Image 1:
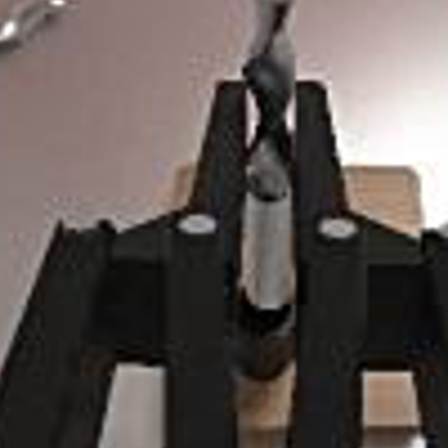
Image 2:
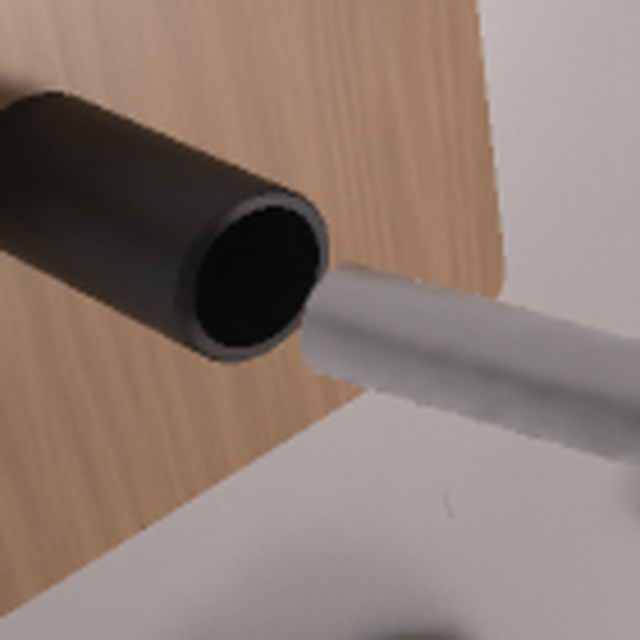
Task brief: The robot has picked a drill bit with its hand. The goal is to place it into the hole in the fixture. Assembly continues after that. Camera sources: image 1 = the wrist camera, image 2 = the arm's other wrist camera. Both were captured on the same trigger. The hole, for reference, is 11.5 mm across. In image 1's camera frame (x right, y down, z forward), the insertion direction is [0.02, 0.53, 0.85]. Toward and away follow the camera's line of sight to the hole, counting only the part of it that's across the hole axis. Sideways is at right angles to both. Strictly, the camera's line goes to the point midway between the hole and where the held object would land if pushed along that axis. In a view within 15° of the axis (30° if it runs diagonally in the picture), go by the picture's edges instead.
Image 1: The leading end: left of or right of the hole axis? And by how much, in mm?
right, 1.0 mm
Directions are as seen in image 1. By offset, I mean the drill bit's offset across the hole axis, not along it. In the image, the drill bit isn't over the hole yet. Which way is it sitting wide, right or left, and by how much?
Right, 1.0 mm
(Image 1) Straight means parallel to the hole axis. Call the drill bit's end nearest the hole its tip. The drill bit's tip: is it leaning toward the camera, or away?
toward
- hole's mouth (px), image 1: (263,309)
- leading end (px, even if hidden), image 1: (268,293)
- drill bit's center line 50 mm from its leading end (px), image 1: (268,132)
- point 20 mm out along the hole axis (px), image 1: (264,271)
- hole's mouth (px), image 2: (258,277)
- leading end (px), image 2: (330,316)
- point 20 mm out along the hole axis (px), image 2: (442,365)
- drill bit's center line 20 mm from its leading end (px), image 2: (556,380)
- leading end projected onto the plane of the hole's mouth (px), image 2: (266,285)
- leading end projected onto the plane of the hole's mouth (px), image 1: (268,306)
